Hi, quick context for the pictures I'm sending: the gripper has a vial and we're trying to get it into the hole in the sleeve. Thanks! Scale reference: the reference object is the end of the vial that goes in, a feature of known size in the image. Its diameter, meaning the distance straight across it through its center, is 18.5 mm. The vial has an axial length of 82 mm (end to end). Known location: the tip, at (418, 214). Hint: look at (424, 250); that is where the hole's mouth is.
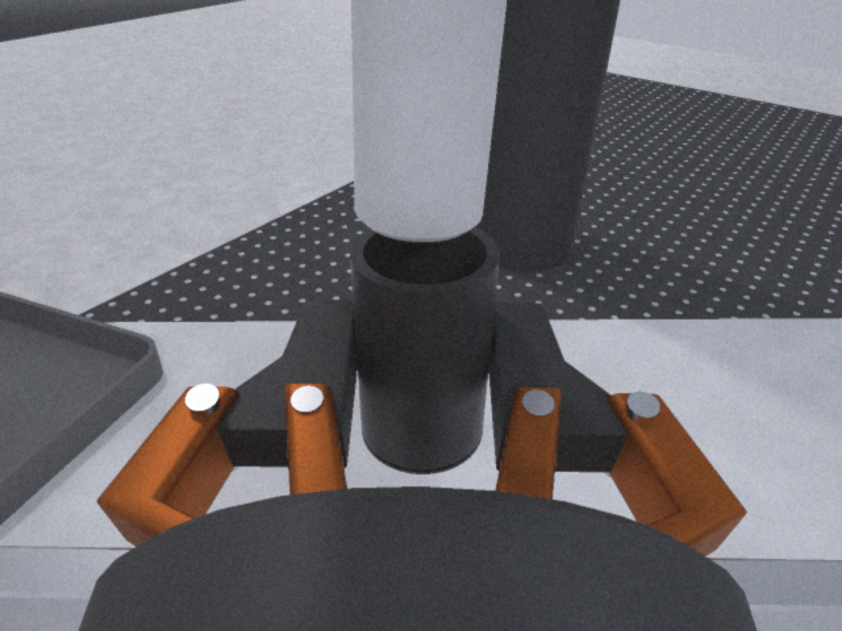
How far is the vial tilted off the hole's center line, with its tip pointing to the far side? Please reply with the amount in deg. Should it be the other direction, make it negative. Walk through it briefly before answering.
If it were straight, the vial would be seen about 63° from end-on
It's seen about 64° from end-on
Its tail end leans 64 - 63 = 1° to the far side, so its tip points to the near side
=> -1

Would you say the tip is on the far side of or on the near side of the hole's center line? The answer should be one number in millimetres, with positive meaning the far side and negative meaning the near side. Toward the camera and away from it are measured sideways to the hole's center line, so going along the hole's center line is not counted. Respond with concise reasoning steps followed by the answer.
Tip at (418, 214), hole at (424, 250)
Gap along the axis ≈ 7.2 mm
Pushed straight in, it lands at (418, 257)
Its miss has a component of 6.6 px to the near side
Scale that way ≈ 3.31 px/mm
Offset = 6.6 / 3.31 = 2.0 mm
=> -2.0

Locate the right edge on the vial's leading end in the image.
(475, 216)

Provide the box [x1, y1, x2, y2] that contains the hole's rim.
[362, 221, 486, 284]

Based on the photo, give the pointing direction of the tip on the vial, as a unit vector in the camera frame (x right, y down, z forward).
[-0.05, 0.81, 0.58]

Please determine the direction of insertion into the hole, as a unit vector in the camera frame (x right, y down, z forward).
[-0.01, 0.81, 0.59]
